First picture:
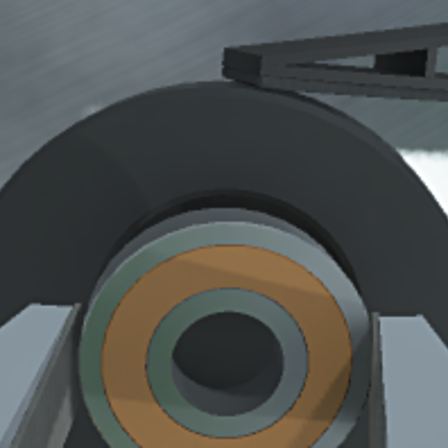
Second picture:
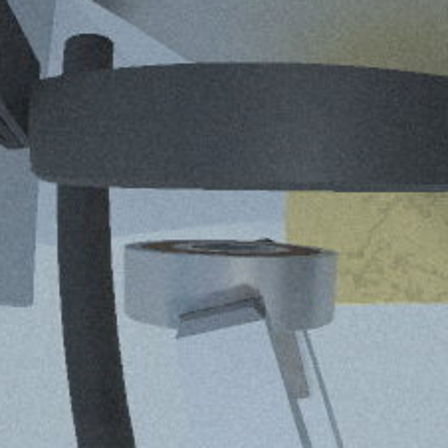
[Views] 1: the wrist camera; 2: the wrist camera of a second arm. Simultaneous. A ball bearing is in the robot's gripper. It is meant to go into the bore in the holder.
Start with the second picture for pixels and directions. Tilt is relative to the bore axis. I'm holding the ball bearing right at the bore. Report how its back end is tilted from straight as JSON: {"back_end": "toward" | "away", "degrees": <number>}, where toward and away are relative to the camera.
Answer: {"back_end": "toward", "degrees": 6}

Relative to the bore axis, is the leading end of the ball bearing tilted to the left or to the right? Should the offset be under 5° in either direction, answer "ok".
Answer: ok
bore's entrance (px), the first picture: [226, 319]
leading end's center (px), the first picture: [222, 340]
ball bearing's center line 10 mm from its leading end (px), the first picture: [226, 360]
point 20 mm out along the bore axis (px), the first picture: [218, 358]
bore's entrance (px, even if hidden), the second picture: [237, 167]
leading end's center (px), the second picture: [231, 247]
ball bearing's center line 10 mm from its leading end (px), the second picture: [229, 301]
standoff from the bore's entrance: 14.6 mm
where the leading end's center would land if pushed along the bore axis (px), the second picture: [231, 167]
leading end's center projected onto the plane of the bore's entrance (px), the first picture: [227, 313]
